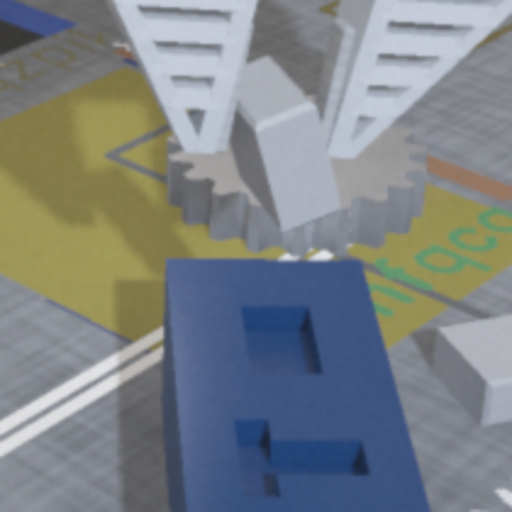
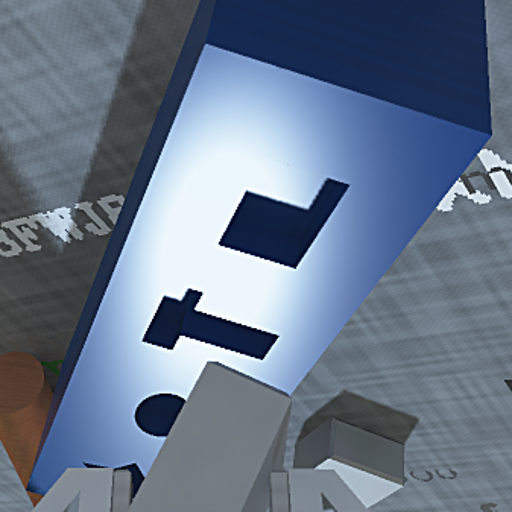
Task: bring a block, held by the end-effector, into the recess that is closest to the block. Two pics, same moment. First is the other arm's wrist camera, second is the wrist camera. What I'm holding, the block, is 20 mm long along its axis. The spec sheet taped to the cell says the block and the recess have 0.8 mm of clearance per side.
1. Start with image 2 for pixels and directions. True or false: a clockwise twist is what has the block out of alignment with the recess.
False
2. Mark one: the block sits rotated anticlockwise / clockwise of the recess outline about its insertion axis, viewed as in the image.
anticlockwise
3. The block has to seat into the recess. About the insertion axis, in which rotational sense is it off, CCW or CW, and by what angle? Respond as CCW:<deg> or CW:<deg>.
CCW:16
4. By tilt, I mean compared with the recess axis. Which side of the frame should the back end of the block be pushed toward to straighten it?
Right
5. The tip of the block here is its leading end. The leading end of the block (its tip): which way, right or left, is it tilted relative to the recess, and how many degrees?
Right, 17°
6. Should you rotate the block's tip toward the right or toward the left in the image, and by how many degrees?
Toward the left, 17°
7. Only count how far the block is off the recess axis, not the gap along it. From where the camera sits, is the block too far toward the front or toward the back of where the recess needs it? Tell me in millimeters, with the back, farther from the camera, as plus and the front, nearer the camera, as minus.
+1 mm
